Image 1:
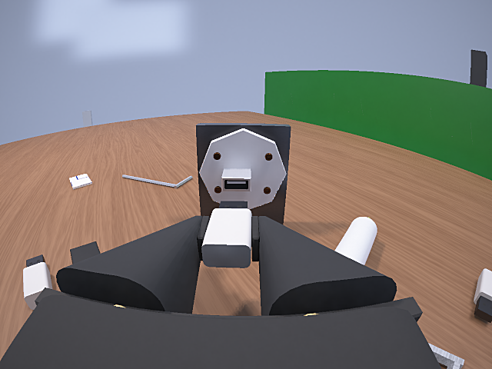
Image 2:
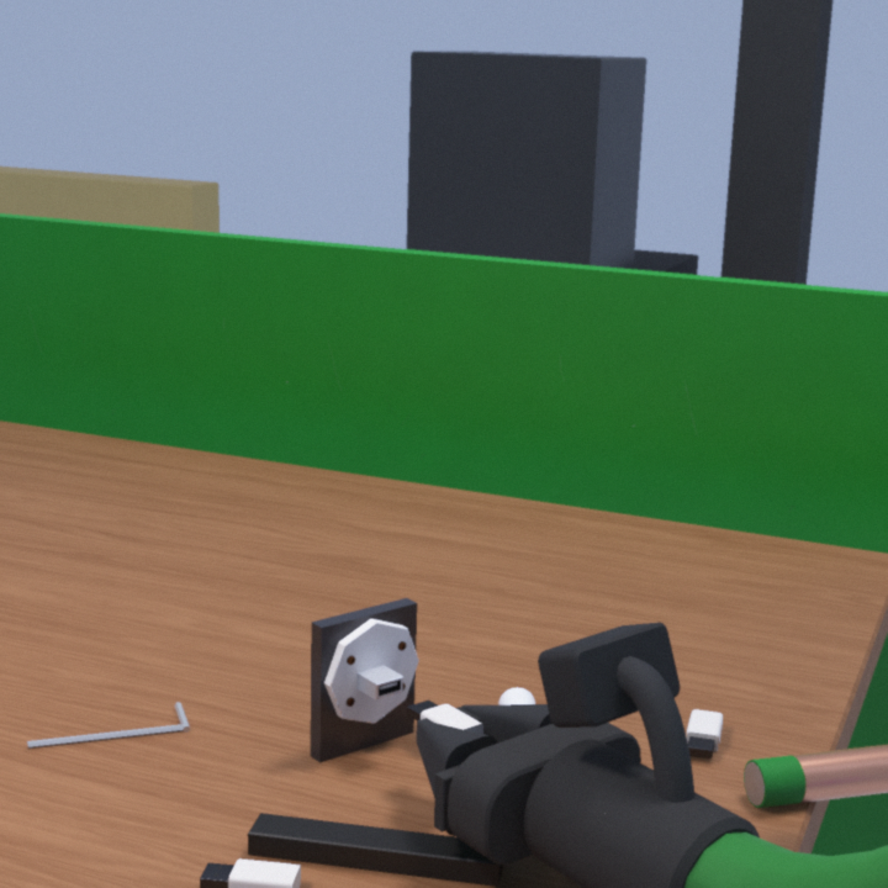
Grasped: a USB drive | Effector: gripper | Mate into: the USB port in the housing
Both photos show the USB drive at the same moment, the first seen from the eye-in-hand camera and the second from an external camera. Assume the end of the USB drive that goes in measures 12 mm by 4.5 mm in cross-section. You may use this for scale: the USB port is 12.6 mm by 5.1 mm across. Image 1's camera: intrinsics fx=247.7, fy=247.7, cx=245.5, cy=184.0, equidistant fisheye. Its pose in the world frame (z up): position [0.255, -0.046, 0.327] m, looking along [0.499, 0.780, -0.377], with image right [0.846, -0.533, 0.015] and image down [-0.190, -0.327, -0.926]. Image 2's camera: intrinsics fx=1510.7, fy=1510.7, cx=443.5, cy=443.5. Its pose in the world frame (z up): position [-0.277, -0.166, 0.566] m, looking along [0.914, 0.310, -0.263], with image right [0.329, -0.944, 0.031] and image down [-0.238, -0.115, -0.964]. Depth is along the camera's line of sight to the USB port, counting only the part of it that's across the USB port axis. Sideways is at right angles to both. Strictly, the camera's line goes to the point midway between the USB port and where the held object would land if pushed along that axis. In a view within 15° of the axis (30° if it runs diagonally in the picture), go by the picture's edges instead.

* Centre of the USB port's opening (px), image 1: (236, 184)
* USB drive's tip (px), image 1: (234, 205)
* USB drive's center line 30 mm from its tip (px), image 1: (228, 243)
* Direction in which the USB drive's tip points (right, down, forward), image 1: [0.03, -0.36, 0.93]
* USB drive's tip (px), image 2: (417, 707)
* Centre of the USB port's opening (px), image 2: (389, 688)
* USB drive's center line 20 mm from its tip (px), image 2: (445, 723)
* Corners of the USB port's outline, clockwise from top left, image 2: (378, 686), (401, 679), (400, 689), (378, 696)
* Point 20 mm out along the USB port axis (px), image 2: (416, 703)
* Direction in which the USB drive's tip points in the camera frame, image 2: [-0.60, -0.21, 0.77]
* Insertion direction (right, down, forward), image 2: [-0.62, -0.22, 0.75]
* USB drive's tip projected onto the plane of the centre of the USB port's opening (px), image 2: (389, 690)
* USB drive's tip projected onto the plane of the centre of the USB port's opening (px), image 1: (235, 186)
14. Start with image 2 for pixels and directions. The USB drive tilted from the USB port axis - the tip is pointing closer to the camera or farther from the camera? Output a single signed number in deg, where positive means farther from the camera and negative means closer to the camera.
2
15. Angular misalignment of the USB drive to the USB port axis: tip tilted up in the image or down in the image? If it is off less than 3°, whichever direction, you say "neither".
neither
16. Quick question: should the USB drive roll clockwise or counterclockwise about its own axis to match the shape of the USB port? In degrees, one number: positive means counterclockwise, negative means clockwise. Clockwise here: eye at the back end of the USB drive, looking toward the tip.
-1
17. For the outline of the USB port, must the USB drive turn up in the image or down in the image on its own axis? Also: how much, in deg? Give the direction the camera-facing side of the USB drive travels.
Up, 1°
